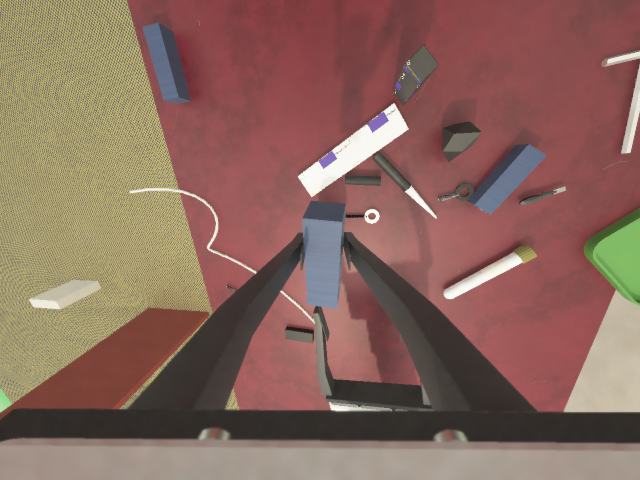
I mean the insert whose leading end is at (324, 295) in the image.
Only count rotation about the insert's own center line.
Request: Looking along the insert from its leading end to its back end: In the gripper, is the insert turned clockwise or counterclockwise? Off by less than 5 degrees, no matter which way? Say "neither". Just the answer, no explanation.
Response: Counterclockwise
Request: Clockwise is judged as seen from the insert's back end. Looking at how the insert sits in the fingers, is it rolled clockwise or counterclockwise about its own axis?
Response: Clockwise
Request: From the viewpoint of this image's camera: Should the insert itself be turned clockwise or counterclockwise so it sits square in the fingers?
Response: Counterclockwise
